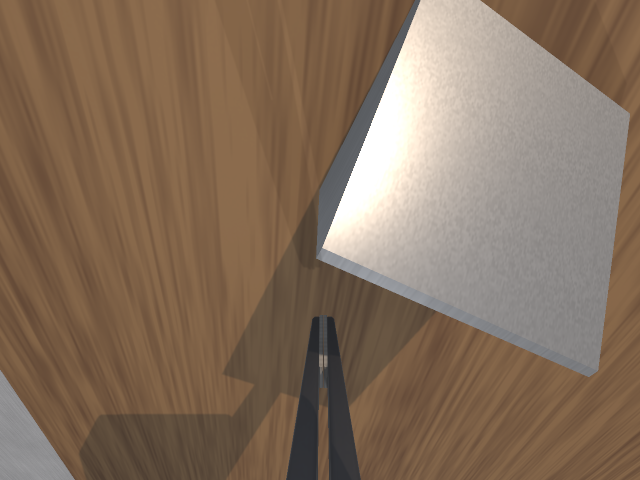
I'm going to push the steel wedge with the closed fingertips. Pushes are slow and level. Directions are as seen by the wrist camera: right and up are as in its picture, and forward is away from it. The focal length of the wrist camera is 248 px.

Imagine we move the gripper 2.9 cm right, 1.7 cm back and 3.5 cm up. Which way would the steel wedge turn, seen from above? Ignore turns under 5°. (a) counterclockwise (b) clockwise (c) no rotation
c

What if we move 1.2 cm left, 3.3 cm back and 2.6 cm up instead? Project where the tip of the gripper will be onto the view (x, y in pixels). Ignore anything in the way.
(267, 252)
